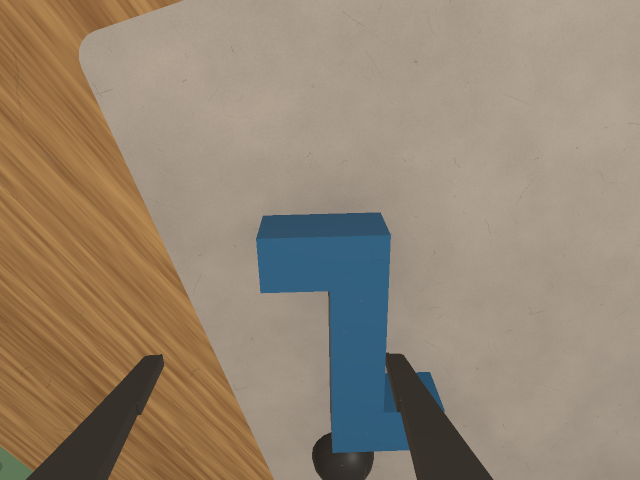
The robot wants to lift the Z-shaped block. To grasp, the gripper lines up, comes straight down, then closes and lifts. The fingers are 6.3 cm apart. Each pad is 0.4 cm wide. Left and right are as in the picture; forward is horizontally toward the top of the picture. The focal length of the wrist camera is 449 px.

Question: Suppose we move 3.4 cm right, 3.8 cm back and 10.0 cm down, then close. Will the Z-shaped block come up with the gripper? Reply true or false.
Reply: true

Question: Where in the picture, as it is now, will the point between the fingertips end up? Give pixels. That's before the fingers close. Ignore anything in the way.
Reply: [355, 299]

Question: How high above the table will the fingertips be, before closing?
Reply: 1.0 cm

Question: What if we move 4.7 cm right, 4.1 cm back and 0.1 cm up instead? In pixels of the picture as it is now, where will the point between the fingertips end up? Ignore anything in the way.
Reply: [426, 465]

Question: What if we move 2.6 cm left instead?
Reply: [182, 360]

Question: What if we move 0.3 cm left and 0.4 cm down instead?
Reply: [265, 351]

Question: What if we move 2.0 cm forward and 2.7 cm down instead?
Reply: [278, 256]

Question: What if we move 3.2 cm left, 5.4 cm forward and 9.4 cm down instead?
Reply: [212, 121]

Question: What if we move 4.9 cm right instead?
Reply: [448, 356]

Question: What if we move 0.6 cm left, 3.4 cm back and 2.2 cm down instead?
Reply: [264, 399]

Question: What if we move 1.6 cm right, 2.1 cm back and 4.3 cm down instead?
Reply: [324, 334]
